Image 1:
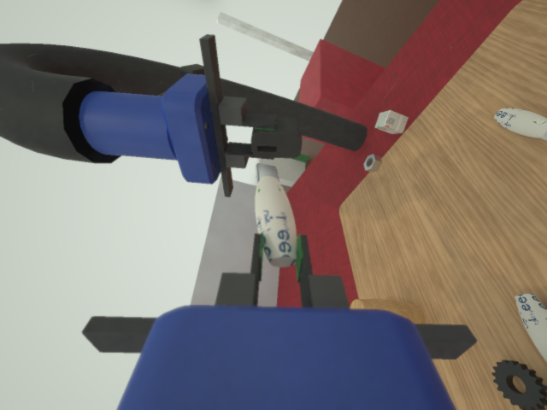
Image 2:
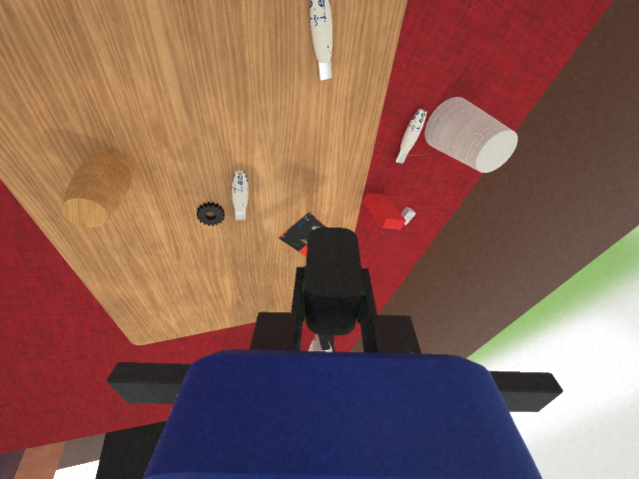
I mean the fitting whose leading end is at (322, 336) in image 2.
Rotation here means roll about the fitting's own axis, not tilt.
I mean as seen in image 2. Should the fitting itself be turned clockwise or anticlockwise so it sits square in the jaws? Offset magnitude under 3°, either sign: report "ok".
clockwise
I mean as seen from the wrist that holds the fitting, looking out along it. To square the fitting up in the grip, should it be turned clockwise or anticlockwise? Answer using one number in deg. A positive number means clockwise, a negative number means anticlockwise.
-16
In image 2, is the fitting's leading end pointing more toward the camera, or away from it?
toward
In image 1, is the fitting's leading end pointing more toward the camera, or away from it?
away
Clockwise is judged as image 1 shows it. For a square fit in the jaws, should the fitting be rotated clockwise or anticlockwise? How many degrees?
16° anticlockwise
